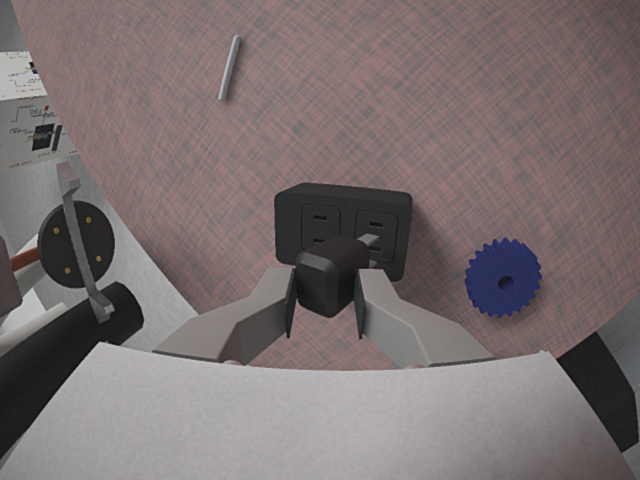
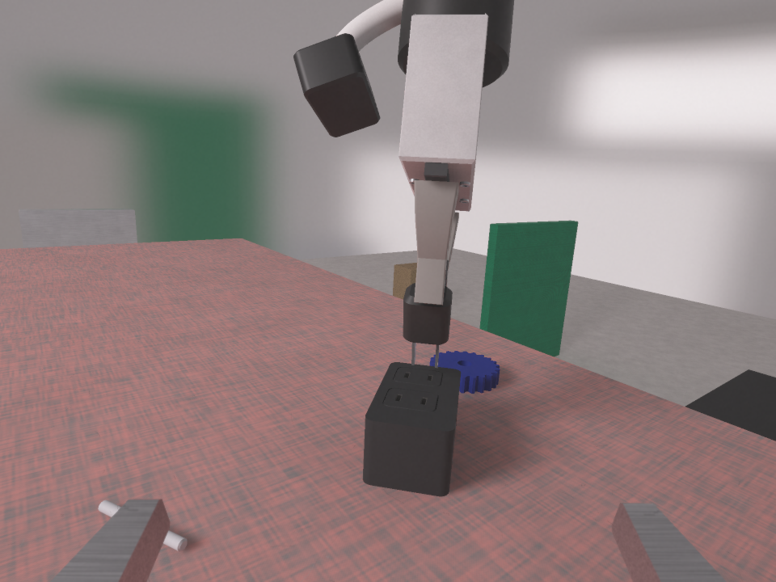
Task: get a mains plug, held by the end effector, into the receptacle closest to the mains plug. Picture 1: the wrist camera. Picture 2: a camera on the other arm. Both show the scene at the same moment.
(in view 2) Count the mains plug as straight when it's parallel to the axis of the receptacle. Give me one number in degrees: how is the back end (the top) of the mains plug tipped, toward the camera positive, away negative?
+18°
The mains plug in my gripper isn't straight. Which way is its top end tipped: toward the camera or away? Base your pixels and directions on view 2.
Toward the camera.
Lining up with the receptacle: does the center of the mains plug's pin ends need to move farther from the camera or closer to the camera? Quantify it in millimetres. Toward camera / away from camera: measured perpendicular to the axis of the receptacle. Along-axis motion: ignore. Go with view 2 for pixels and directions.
0 mm
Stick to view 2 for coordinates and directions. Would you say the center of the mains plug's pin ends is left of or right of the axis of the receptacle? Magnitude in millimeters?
Right, 3 mm
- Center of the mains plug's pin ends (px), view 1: x=372, y=249
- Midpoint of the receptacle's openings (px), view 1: x=375, y=237
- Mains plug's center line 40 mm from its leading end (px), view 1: x=322, y=281
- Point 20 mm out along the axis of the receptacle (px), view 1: x=369, y=252
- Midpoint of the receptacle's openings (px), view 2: x=418, y=376
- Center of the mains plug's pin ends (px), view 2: x=425, y=363
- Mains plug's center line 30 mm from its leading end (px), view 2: x=427, y=318
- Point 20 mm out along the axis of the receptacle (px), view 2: x=420, y=342
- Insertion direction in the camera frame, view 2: [-0.05, 0.97, 0.24]
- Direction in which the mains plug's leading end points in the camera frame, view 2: [0.01, 0.85, 0.53]
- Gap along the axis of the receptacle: 8 mm
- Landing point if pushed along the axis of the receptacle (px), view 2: x=424, y=377
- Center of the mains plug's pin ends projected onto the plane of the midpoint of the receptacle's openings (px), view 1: x=374, y=243
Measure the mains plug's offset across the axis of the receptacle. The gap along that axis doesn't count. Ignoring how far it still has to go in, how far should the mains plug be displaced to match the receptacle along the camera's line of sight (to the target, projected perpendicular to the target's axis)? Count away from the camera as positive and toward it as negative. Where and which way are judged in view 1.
-3 mm
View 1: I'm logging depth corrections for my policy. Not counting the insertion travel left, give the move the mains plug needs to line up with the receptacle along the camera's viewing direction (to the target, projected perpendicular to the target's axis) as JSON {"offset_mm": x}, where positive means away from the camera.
{"offset_mm": -3}
